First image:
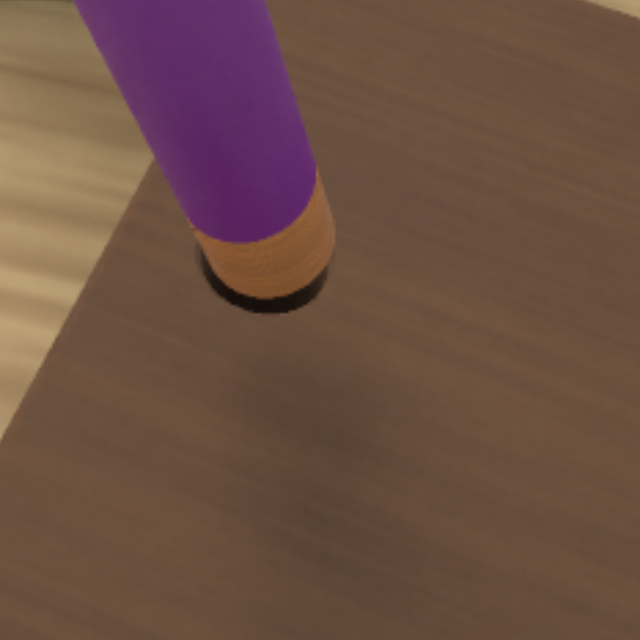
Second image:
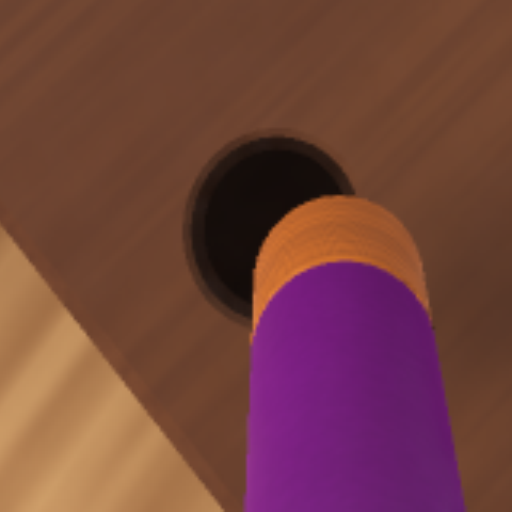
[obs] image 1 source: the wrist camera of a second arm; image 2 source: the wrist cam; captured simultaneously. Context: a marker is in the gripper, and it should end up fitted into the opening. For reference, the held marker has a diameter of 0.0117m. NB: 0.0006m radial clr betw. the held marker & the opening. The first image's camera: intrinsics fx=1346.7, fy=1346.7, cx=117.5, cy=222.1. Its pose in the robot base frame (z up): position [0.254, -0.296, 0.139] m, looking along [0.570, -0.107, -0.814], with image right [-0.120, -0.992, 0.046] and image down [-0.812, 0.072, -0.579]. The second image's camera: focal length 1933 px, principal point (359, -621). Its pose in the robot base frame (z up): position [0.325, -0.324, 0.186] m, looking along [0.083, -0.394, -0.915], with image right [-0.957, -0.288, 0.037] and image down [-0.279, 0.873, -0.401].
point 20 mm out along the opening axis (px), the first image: (296, 127)
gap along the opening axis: 9.9 mm
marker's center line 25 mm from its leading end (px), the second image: (350, 455)
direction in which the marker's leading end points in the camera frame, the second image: [-0.04, 0.06, 1.00]
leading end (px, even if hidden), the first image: (271, 242)
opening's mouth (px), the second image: (276, 228)
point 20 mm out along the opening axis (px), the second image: (275, 228)
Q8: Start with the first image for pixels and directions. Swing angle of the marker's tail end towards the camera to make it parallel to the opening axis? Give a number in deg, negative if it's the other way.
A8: -13
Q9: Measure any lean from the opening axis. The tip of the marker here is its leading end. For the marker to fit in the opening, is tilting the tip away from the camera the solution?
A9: No
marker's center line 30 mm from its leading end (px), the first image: (198, 64)
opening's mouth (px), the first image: (265, 256)
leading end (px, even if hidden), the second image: (338, 276)
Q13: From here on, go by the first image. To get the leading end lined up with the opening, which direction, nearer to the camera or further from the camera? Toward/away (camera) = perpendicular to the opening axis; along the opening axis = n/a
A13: further
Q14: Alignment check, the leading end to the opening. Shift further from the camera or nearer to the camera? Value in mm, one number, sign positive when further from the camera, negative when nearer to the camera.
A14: +5.3
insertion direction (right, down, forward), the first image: [-0.05, 0.58, 0.81]
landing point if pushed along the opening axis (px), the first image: (257, 300)
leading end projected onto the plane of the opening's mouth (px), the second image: (334, 273)
